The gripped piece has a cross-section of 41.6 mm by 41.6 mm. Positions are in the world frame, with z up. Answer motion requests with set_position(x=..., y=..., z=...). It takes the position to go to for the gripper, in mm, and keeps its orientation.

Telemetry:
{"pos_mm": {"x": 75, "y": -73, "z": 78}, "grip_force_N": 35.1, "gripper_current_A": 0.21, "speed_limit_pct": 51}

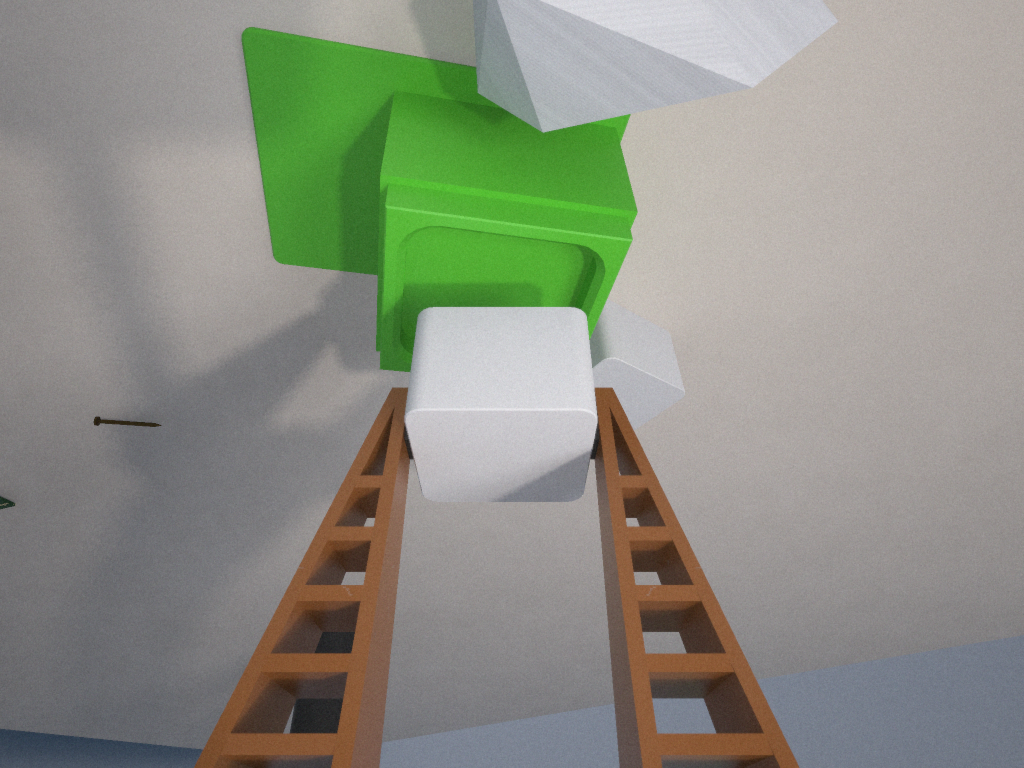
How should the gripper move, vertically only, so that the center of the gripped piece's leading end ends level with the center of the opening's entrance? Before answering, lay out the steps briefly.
Now at {"x": 75, "y": -73, "z": 78}
Move by {"x": 0, "y": 0, "z": -13}
x: 75 + 0 = 75
y: -73 + 0 = -73
z: 78 - 13 = 65
So: set_position(x=75, y=-73, z=65)
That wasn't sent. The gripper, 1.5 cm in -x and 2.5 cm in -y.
set_position(x=60, y=-98, z=78)
